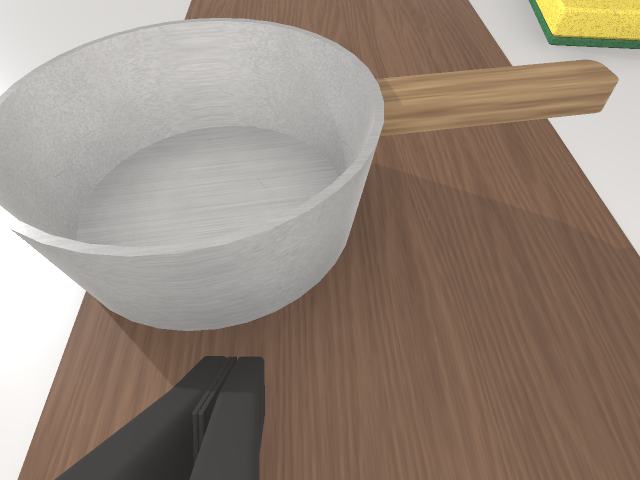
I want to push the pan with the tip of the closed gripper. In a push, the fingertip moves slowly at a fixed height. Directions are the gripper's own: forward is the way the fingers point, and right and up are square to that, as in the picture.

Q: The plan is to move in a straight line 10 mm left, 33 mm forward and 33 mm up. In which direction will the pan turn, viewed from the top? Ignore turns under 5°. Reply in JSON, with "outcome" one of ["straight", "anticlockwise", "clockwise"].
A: {"outcome": "straight"}
